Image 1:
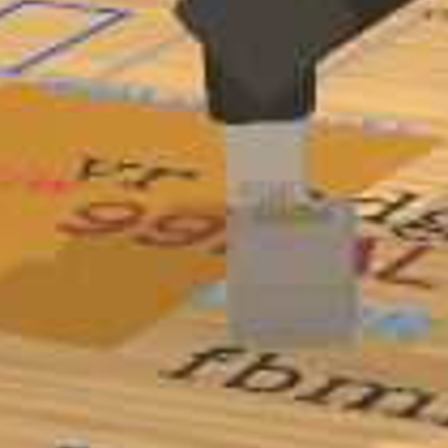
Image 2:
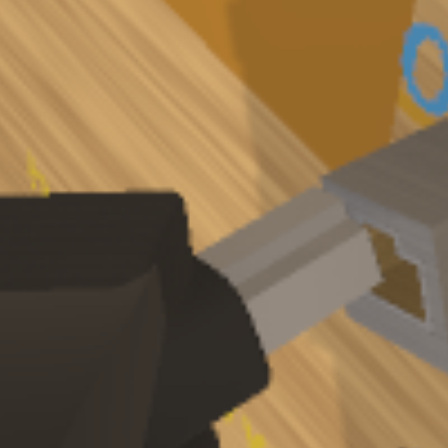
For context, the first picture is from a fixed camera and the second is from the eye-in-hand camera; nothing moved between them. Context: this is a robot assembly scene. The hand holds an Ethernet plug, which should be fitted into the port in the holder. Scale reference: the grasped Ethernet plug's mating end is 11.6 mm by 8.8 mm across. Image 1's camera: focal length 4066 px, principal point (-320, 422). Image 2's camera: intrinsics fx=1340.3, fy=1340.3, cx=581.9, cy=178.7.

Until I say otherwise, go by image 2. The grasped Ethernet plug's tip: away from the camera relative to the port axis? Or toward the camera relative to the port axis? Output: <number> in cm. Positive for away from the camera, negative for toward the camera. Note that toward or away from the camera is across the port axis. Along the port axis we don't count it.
0.07
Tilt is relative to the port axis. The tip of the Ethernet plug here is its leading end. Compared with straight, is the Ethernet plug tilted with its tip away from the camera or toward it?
It's tilted with its tip toward the camera.
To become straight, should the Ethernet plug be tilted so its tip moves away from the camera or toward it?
It should be tilted so its tip moves away from the camera.
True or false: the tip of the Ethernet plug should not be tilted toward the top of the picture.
True
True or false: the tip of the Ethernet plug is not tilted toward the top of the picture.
False
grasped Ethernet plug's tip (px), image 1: (269, 197)
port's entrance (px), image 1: (292, 217)
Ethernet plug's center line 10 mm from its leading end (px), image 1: (264, 136)
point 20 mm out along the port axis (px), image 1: (290, 88)
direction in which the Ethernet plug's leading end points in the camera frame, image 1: [0.13, 0.88, 0.45]
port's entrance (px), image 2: (386, 275)
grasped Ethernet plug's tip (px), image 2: (344, 235)
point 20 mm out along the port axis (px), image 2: (220, 365)
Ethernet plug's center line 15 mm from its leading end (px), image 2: (220, 311)
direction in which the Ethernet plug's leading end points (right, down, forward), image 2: [0.71, -0.47, 0.52]
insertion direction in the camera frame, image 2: [0.70, -0.38, 0.61]
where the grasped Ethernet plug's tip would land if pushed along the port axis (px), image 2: (357, 228)
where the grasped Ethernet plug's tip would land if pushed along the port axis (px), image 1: (269, 208)
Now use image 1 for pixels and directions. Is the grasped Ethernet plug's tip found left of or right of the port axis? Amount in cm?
0.35 cm left
